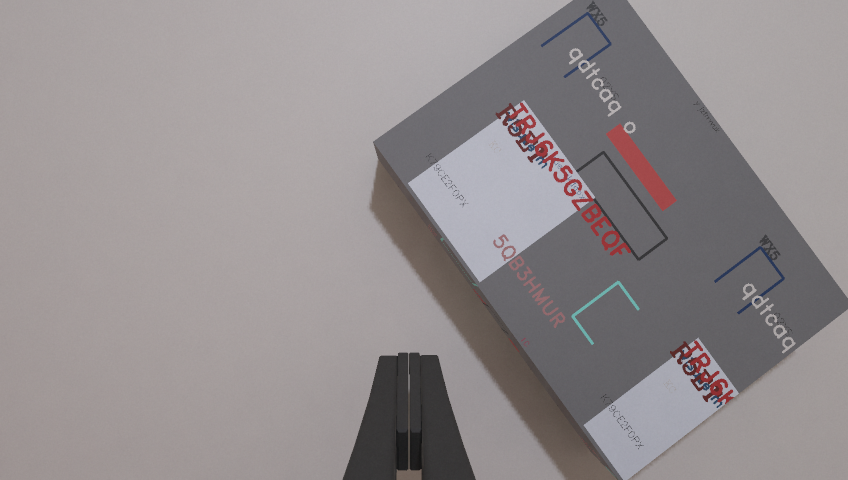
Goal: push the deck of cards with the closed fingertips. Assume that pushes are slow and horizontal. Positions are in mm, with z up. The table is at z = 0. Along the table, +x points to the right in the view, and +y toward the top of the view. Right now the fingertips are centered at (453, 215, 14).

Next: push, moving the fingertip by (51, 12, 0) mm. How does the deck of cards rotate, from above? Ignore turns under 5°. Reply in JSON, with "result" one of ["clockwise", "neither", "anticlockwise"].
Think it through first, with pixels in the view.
The push goes from (408, 371) to (621, 317).
In the view, it goes mostly right.
The center of mass is at (598, 227). Projected to the push's height, it's at (605, 225).
The push's line passes below the center of mass.
Pushing right, below the center of mass, turns it counterclockwise.
Answer: {"result": "anticlockwise"}
